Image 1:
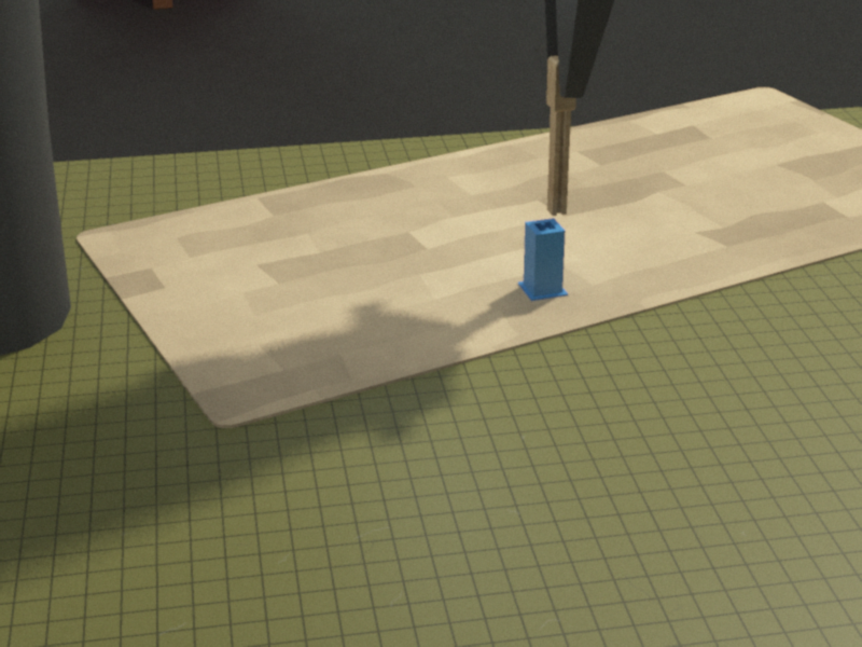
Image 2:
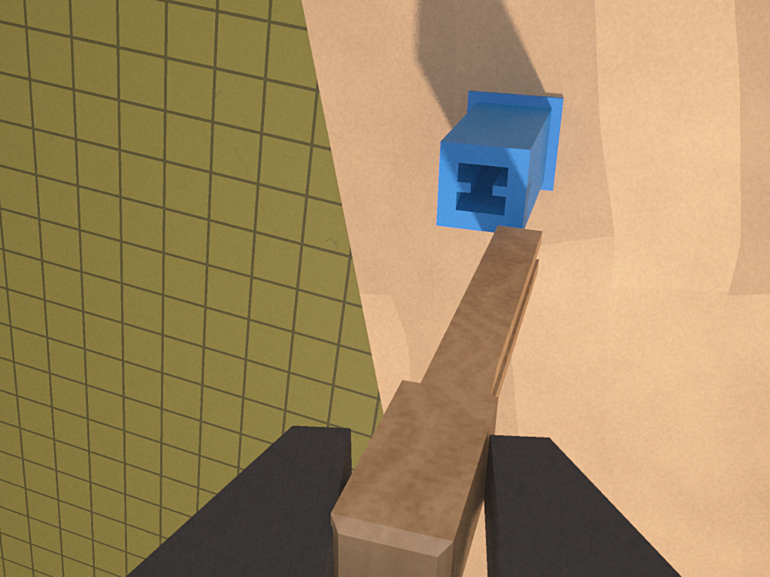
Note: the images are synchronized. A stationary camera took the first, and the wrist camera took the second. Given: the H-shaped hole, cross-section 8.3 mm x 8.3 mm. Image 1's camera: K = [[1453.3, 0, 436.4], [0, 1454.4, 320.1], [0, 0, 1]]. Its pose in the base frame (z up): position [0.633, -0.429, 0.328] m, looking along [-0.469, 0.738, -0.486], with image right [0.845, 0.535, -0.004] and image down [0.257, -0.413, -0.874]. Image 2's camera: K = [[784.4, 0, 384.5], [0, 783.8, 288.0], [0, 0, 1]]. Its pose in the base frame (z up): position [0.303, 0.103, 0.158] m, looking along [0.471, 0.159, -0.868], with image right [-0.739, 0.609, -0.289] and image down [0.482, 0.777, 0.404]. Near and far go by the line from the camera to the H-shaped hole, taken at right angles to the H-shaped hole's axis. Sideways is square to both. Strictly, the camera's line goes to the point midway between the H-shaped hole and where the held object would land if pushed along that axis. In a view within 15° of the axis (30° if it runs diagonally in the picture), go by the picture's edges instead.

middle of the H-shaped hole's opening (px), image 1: [545, 226]
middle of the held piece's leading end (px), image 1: [556, 212]
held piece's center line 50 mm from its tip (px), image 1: [560, 113]
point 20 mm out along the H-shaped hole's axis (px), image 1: [546, 187]
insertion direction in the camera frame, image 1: [0.00, 0.87, 0.49]
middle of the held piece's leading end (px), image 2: [518, 248]
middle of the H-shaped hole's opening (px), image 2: [481, 189]
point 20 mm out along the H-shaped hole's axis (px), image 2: [456, 230]
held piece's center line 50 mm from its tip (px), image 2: [454, 410]
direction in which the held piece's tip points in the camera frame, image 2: [0.29, -0.40, 0.87]
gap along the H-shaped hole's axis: 3 mm
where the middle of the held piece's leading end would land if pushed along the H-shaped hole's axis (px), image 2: [520, 242]
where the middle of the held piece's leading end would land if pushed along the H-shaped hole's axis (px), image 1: [556, 217]
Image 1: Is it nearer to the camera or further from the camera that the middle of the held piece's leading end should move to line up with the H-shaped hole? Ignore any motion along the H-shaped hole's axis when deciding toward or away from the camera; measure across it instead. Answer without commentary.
nearer
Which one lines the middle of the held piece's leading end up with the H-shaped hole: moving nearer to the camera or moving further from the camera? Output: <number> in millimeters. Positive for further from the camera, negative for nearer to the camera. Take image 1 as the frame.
-10
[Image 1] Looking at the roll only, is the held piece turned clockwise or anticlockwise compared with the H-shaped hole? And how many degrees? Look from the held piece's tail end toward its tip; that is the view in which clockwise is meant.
0 deg
